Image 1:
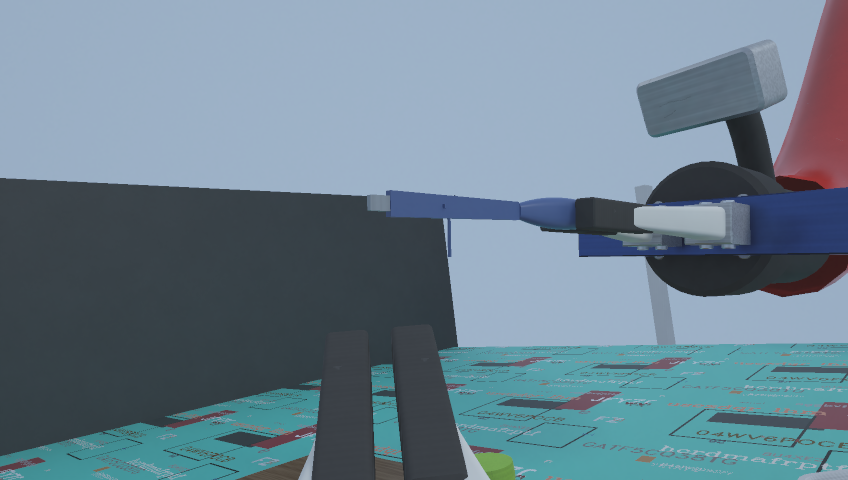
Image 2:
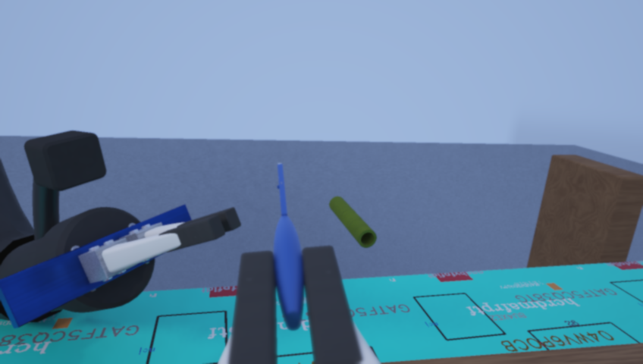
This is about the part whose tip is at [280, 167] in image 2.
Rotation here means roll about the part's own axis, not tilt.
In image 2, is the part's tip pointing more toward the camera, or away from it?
away
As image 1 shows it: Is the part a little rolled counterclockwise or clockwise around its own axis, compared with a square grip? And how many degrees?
0°
